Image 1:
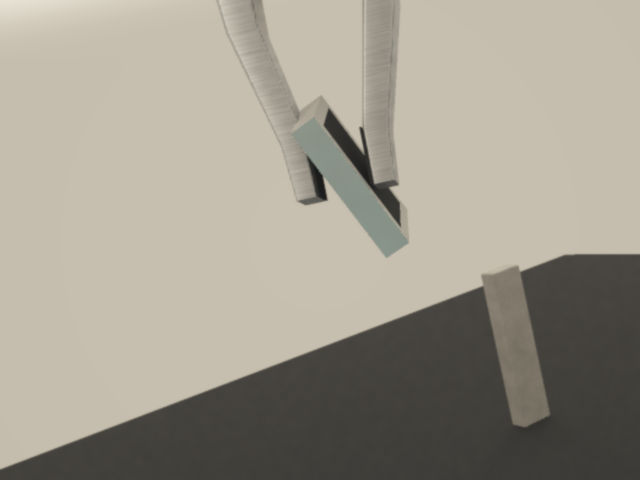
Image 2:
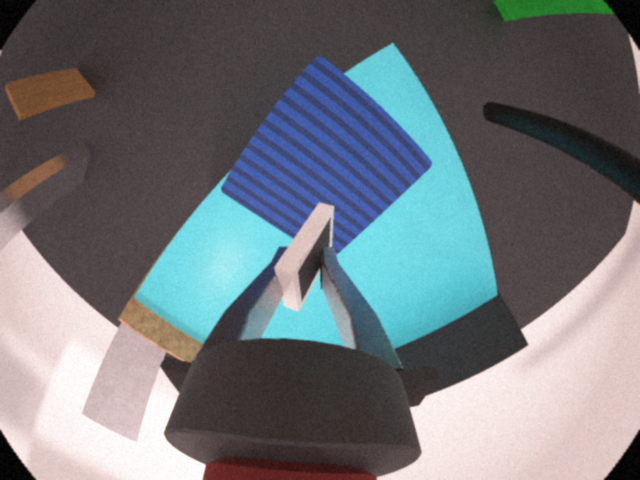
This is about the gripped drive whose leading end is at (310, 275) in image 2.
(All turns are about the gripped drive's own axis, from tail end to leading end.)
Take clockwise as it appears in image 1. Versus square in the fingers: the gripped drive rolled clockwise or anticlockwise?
anticlockwise
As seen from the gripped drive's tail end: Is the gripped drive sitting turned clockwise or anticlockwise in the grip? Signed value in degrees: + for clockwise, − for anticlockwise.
22.9
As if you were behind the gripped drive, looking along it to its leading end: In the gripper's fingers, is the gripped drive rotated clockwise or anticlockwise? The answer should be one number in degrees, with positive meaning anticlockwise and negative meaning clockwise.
-22.9
